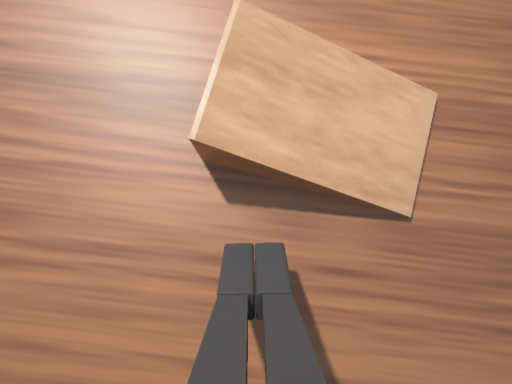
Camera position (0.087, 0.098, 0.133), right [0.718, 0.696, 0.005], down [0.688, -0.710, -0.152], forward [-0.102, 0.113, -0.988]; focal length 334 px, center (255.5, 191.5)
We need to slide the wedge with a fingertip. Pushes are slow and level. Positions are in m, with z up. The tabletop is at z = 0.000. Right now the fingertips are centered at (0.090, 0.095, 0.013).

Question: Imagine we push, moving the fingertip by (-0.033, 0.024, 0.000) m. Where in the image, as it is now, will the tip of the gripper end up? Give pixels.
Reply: (235, 145)

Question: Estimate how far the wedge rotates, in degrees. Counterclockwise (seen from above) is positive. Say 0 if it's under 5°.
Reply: -12

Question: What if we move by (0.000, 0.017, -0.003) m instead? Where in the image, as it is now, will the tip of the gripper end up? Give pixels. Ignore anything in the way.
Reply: (287, 220)
